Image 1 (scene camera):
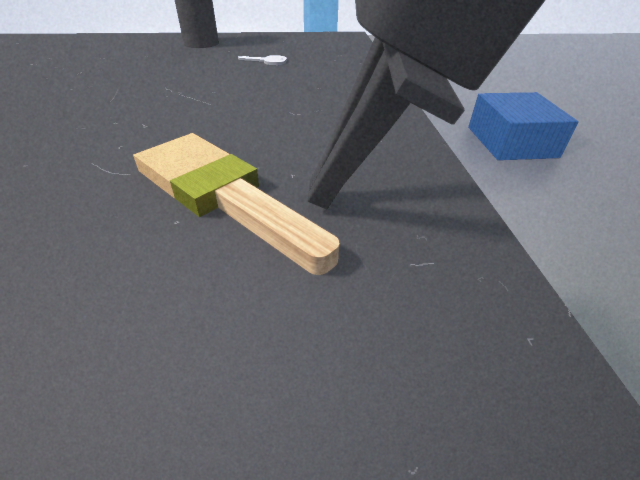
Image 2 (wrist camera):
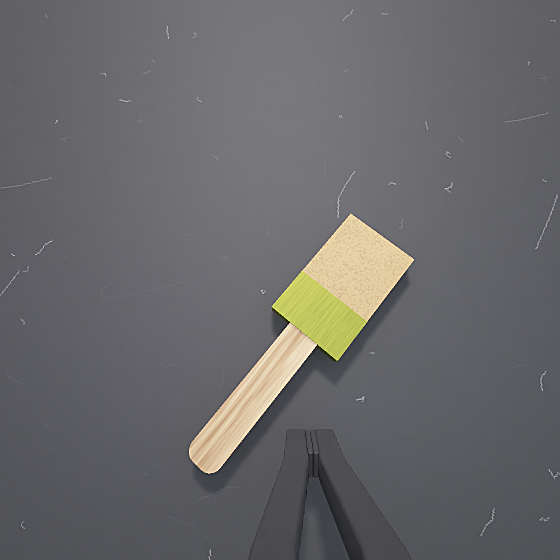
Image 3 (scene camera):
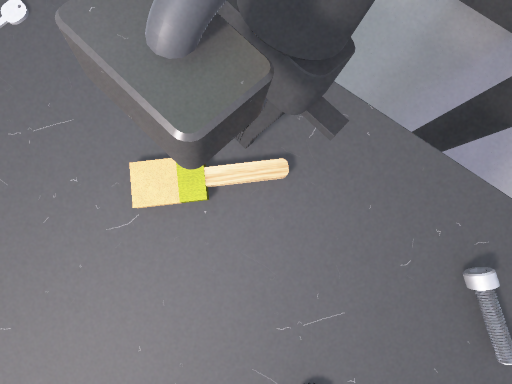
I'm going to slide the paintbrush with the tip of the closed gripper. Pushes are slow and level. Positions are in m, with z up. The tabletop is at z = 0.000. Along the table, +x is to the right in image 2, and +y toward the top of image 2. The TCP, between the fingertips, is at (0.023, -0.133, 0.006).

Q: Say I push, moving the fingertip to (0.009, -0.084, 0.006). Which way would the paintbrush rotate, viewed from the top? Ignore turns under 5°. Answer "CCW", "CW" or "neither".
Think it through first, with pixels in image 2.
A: The push goes from (309, 440) to (281, 340).
In image 2, it goes mostly up.
The center of mass is at (311, 324).
The push's line passes left of the center of mass.
Pushing up, left of the center of mass, turns it clockwise.
Answer: CW
